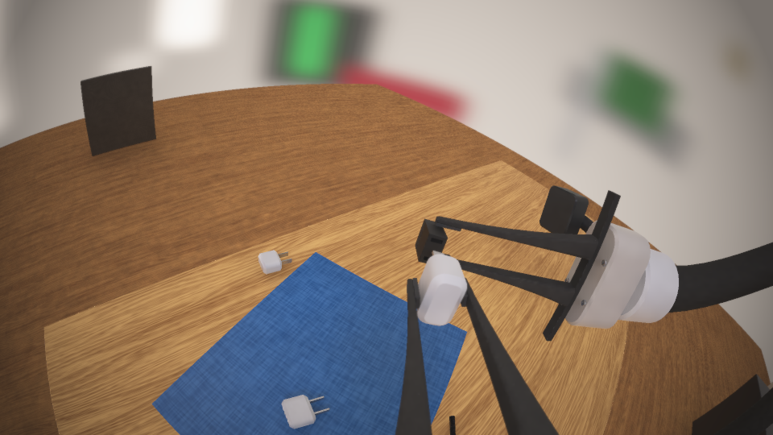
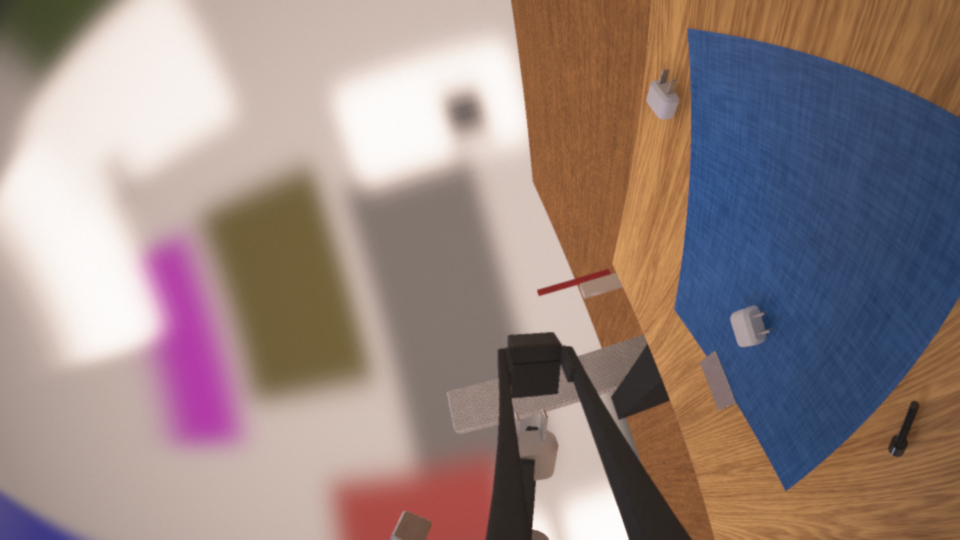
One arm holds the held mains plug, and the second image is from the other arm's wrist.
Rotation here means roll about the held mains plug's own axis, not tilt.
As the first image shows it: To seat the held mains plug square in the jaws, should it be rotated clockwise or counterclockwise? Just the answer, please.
counterclockwise

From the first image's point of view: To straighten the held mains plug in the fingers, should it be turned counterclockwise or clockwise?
counterclockwise

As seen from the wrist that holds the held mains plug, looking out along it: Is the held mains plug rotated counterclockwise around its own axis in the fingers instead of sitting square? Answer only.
no
